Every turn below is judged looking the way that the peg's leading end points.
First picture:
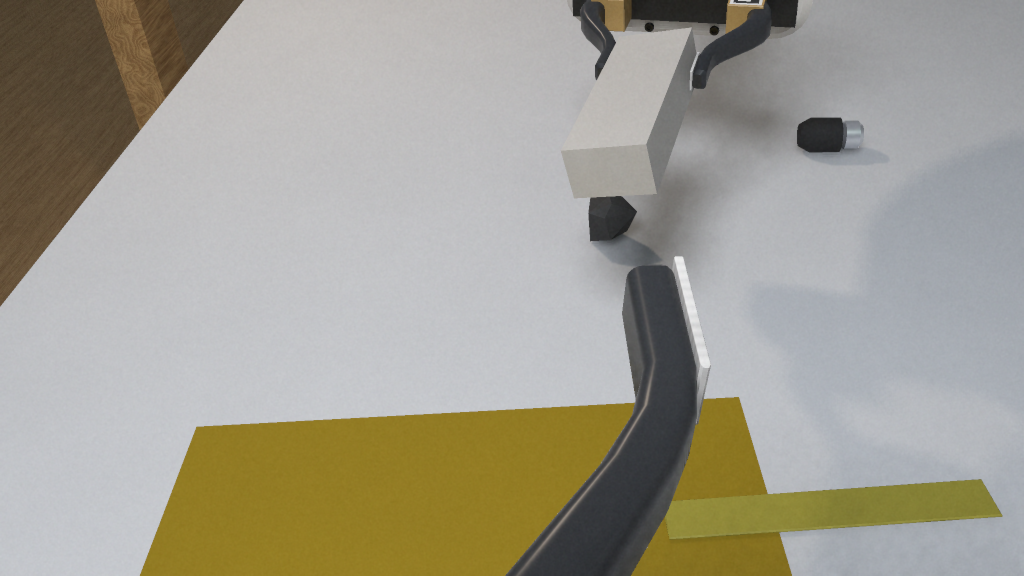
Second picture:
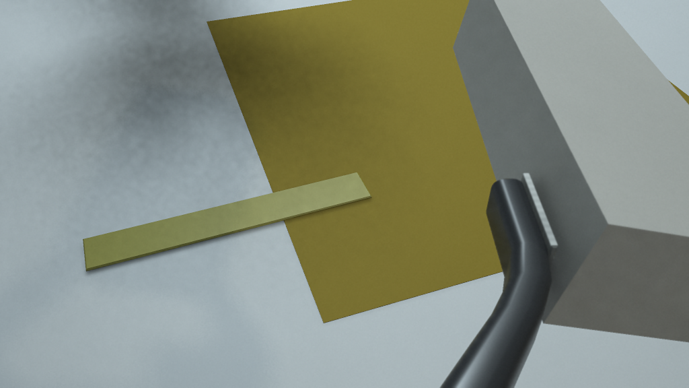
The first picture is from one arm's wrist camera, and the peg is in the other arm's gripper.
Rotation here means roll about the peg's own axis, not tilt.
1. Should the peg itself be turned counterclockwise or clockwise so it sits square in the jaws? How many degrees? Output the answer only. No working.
counterclockwise, 11°

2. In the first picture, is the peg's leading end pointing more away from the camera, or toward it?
toward

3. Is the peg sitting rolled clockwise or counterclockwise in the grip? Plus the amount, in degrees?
clockwise, 11°

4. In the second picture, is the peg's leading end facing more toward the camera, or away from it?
away
